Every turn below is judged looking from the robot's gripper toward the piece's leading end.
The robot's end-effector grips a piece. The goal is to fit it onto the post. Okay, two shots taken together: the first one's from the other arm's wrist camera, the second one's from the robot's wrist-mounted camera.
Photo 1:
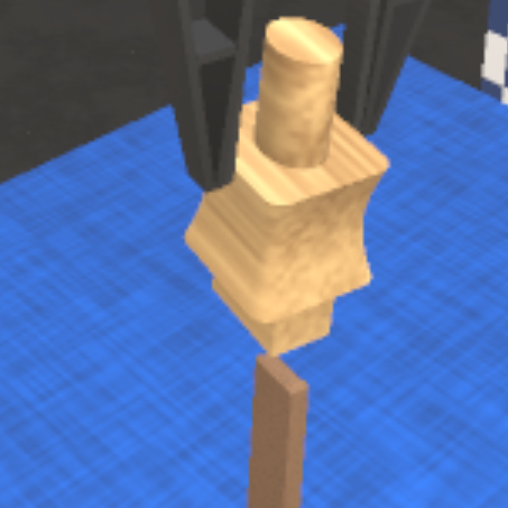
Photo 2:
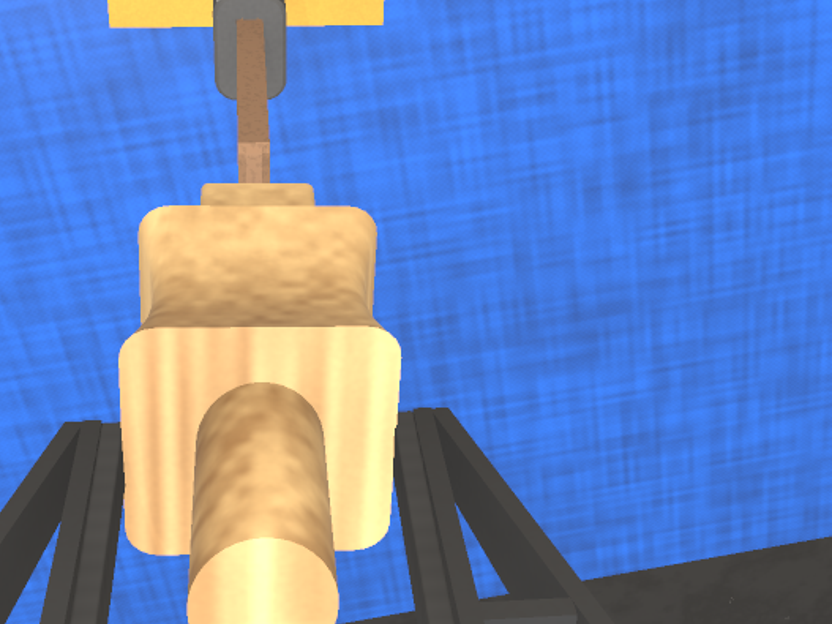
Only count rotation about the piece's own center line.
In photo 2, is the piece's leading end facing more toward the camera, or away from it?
away
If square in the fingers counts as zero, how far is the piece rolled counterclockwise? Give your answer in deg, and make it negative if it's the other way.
-2
